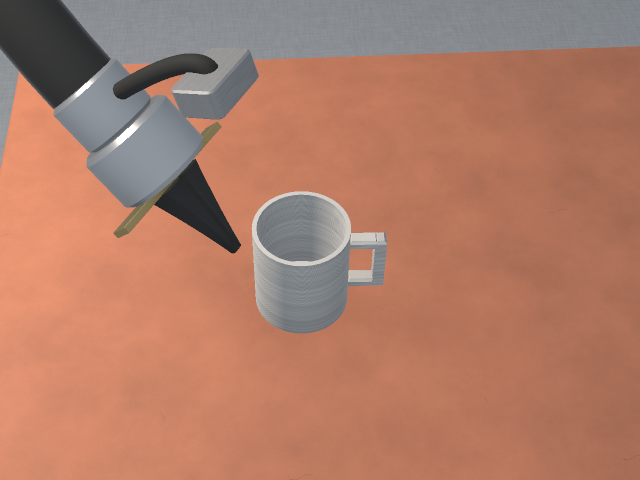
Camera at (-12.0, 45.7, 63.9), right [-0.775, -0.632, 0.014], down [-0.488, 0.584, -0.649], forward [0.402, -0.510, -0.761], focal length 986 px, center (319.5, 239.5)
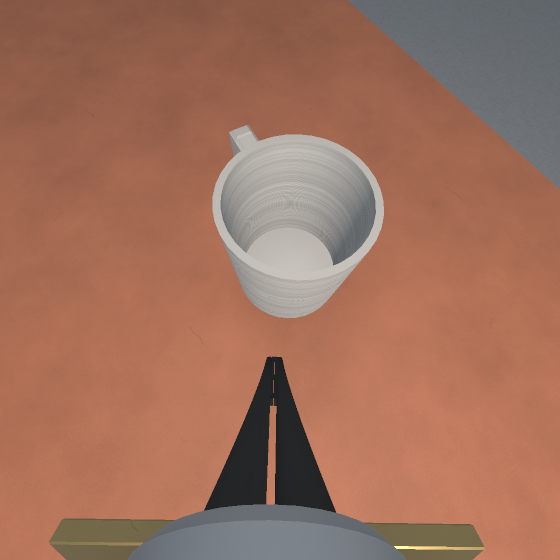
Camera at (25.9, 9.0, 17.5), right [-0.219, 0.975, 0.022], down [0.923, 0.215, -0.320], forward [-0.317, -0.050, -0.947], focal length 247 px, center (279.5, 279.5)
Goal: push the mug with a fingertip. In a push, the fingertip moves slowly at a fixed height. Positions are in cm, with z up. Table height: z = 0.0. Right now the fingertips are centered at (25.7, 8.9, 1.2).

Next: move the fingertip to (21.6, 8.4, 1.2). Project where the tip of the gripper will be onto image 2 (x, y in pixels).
(280, 296)

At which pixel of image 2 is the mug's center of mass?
(286, 240)

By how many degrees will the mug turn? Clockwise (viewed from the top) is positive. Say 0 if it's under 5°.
0
